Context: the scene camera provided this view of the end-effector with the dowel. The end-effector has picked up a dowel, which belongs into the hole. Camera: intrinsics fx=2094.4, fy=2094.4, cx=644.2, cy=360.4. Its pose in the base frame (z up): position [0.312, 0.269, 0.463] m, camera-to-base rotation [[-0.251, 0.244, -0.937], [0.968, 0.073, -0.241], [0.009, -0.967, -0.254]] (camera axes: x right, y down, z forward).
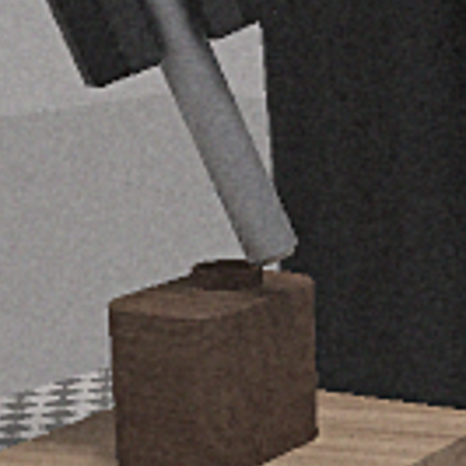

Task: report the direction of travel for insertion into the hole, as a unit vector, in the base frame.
[0.00, 0.00, -1.00]

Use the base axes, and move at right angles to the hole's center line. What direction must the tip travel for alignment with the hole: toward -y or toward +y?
-y

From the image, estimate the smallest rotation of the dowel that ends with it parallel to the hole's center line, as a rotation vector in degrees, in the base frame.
[-20, -7, 0]

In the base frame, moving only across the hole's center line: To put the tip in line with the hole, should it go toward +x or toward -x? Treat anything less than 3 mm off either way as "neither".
-x

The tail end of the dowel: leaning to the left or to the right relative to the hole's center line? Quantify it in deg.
22° left

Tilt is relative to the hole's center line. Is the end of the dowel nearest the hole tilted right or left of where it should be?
right

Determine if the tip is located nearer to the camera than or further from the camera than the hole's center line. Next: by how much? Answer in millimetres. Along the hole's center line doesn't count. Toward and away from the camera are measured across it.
Unclear from this view: probably between 17 mm nearer and 4 mm nearer. I'd look again from closer, or from another side.
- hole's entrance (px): (226, 266)
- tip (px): (276, 259)
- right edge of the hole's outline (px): (255, 265)
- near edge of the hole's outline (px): (226, 272)
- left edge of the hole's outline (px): (198, 267)
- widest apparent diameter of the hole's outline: 56 px
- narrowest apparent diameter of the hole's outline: 12 px
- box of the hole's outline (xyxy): [198, 260, 254, 272]
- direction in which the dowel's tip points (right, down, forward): [0.36, 0.89, 0.27]
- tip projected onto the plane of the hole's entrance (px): (276, 276)
